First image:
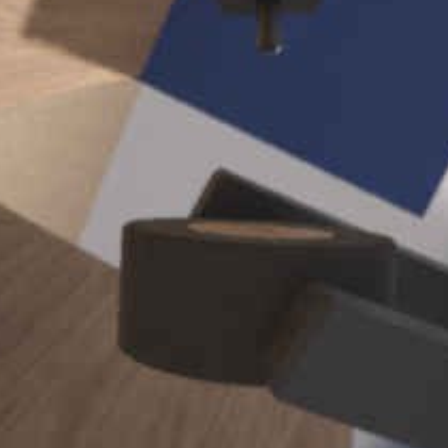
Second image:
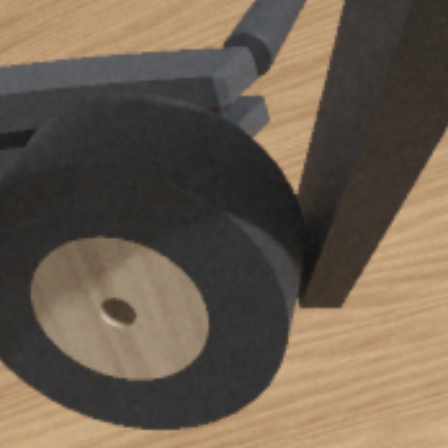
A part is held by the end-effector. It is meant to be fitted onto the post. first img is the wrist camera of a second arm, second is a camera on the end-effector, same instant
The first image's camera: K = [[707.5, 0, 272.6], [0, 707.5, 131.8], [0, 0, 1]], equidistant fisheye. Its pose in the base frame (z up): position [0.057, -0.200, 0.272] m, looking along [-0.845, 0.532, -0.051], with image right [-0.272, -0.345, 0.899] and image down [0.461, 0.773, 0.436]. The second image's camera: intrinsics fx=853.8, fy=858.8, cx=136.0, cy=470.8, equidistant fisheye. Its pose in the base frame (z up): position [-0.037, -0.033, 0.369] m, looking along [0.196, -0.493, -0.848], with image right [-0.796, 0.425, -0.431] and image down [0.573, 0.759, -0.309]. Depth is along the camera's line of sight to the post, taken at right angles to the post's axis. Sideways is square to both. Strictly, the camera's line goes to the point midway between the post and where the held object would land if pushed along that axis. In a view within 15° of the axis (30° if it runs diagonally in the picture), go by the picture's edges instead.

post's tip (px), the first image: (268, 52)
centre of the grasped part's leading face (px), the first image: (260, 230)
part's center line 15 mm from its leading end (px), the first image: (254, 316)
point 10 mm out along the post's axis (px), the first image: (268, 110)
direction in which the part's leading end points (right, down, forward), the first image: [0.06, -1.00, 0.05]
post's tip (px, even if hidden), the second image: (197, 136)
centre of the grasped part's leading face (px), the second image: (154, 228)
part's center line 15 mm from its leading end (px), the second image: (128, 288)
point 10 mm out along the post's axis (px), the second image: (183, 160)
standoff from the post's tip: 30.5 mm
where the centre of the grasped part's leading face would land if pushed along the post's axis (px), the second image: (202, 143)
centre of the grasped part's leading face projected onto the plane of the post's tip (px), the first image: (259, 53)
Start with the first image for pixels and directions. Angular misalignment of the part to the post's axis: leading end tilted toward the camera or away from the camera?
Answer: toward
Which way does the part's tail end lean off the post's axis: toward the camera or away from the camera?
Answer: away
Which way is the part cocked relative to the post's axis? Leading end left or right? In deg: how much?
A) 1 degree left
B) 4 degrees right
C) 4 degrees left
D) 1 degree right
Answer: B
